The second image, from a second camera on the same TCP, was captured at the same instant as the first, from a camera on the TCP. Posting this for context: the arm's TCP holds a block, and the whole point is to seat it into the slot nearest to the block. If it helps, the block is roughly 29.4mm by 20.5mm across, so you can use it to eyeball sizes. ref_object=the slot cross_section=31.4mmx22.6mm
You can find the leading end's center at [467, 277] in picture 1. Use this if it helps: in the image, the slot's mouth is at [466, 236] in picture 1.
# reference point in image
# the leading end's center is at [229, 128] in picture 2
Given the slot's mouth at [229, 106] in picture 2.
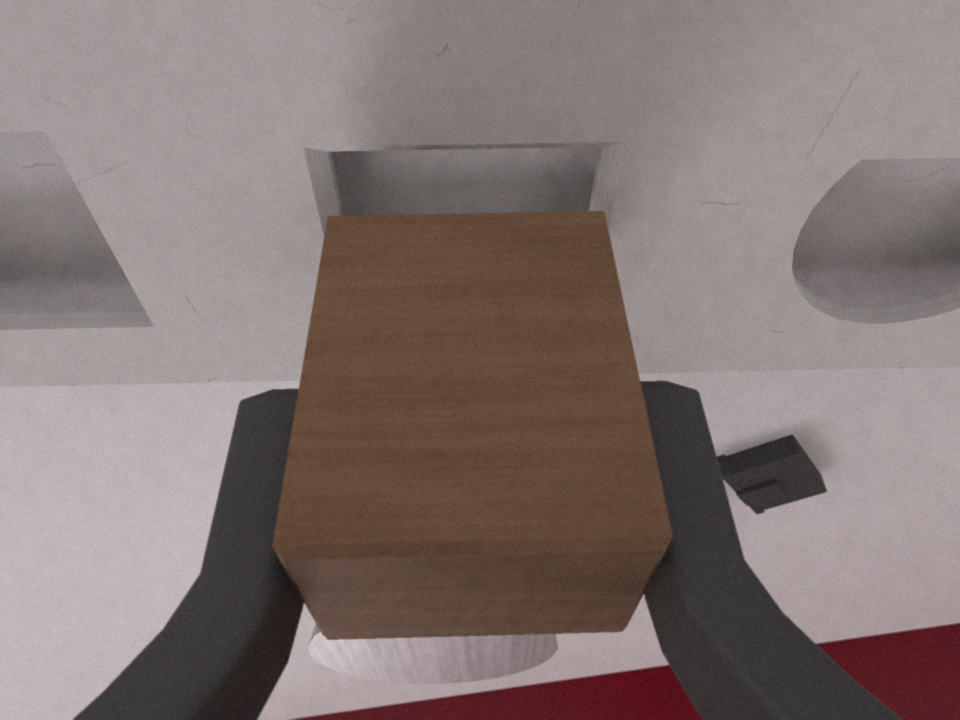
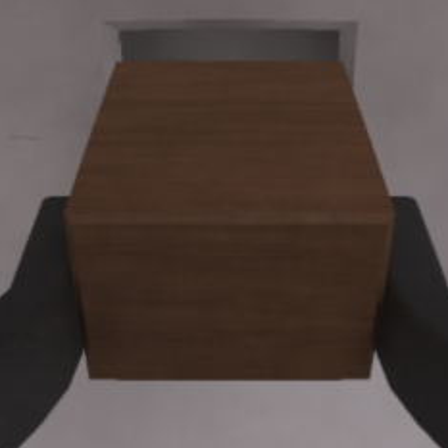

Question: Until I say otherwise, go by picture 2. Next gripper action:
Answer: It's lined up and straight, so push it straight in.

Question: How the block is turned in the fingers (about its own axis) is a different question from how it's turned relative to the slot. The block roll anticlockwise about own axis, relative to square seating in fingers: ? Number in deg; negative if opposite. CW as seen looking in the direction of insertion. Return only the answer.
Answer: 0.0
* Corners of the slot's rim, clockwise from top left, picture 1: [324, 162], [605, 157], [582, 296], [353, 301]
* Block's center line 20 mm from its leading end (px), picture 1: [470, 419]
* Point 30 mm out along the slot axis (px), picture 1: [471, 442]
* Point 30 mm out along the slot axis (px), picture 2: [229, 219]
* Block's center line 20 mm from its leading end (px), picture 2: [229, 206]
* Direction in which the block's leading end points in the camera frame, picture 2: [0.00, -0.59, 0.81]
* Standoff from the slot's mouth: 7.3 mm
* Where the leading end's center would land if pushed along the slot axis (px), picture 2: [229, 106]
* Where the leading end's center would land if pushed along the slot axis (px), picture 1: [466, 236]

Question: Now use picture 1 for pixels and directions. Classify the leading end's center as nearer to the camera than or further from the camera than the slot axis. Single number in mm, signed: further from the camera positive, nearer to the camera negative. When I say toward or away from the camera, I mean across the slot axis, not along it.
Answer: 0.0
